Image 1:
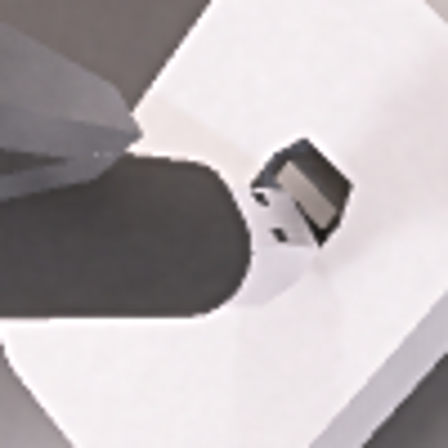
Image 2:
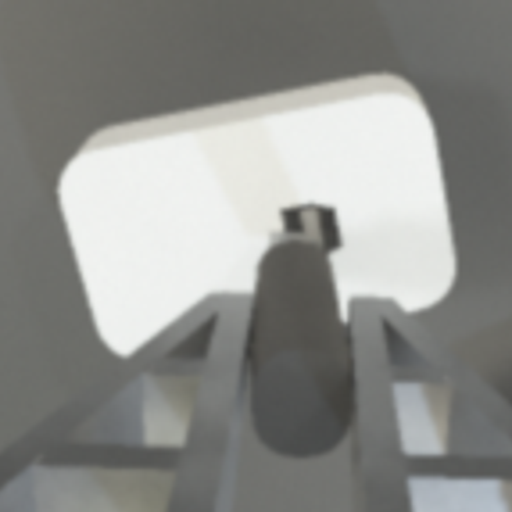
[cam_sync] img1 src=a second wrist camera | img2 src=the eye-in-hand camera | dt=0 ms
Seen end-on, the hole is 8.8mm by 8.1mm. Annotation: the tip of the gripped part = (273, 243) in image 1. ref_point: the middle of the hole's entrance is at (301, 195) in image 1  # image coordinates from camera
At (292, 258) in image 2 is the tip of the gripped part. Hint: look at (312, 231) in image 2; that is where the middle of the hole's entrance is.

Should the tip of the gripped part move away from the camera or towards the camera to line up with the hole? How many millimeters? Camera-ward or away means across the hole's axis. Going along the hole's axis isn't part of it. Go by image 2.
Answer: towards, 2.9 mm
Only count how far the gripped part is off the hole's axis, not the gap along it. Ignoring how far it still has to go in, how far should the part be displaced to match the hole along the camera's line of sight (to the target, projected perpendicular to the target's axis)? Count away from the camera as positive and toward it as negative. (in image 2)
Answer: -2.9 mm
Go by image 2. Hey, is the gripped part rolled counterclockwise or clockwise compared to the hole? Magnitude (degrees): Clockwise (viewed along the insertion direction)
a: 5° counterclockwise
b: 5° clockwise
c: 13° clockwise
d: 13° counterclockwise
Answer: c
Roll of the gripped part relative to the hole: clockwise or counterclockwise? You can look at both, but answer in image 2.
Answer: clockwise
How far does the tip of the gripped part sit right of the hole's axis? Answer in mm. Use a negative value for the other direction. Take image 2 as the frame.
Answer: -2.7
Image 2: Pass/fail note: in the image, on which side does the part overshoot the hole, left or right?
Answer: Left
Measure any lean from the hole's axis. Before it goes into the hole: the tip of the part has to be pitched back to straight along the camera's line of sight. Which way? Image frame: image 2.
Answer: Toward the lens
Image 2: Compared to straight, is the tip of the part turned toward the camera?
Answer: No
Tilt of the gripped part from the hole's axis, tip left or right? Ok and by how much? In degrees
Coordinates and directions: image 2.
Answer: left, 2°
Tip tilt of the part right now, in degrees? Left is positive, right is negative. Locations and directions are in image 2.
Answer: +2°
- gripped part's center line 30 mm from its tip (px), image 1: (44, 230)
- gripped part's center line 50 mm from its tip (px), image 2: (301, 393)
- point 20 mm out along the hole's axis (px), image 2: (312, 282)
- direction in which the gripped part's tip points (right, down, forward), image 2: [-0.04, -0.27, 0.96]
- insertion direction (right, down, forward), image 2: [-0.01, -0.34, 0.94]
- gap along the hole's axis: 3.7 mm
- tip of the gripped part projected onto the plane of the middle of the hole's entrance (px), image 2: (293, 249)
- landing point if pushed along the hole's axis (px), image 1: (295, 241)
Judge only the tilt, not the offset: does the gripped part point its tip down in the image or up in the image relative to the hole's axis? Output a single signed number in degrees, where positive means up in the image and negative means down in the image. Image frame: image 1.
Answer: -5
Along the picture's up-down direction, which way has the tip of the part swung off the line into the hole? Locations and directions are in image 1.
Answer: Downward
